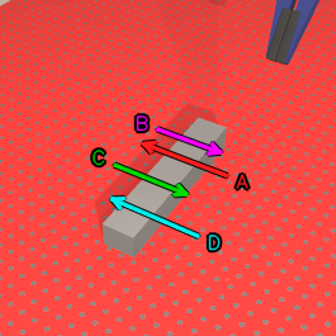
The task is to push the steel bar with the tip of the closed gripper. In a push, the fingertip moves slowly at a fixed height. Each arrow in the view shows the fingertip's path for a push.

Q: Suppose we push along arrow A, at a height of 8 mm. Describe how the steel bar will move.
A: It slides, and turns counterclockwise by about 45° (seen from above).
